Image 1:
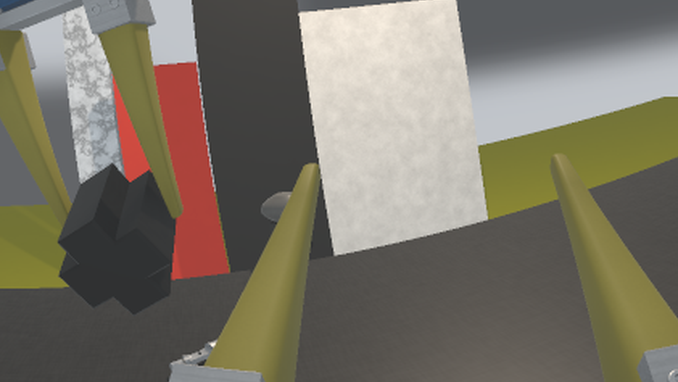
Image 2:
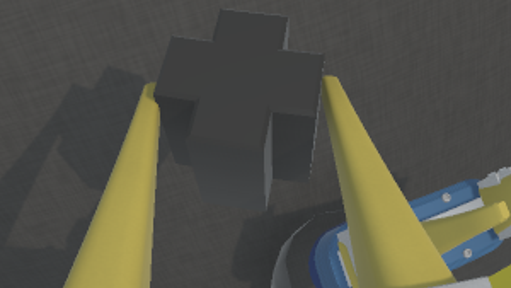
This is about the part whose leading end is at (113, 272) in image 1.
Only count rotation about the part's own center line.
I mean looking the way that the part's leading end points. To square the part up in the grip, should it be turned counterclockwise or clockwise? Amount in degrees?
13 degrees counterclockwise
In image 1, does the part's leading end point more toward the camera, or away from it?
Toward
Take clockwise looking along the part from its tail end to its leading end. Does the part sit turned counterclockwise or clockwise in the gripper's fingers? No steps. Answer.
Clockwise
